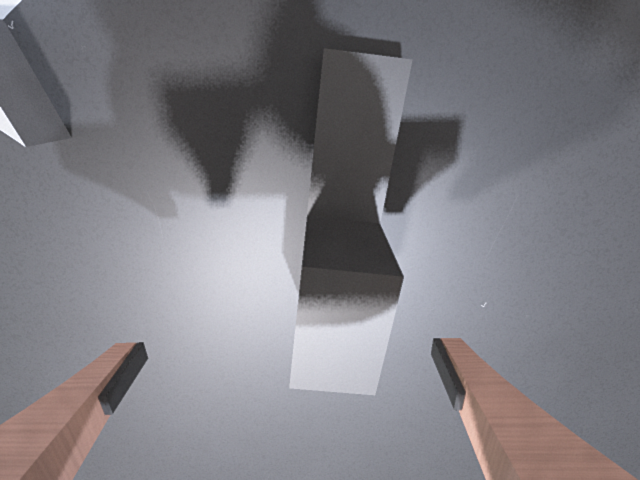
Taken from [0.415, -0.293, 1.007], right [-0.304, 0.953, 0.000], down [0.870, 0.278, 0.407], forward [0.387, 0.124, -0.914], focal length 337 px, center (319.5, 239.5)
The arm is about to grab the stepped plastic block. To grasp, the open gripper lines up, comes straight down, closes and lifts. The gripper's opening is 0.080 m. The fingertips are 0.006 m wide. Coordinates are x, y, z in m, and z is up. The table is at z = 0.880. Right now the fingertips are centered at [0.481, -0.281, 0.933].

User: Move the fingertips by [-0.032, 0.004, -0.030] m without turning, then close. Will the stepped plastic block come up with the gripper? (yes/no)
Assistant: no

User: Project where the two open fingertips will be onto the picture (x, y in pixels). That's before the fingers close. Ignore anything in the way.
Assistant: [211, 215] and [456, 211]

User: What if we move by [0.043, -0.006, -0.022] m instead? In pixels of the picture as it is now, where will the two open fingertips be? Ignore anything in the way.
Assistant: [146, 388] and [352, 385]

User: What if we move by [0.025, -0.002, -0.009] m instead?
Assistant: [146, 384] and [385, 380]

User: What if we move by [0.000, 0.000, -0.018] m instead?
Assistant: [172, 310] and [414, 307]

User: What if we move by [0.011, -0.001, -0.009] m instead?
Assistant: [152, 354] and [404, 351]

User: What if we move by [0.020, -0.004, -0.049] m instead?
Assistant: [185, 301] and [368, 299]

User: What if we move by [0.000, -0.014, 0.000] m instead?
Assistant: [94, 337] and [383, 332]
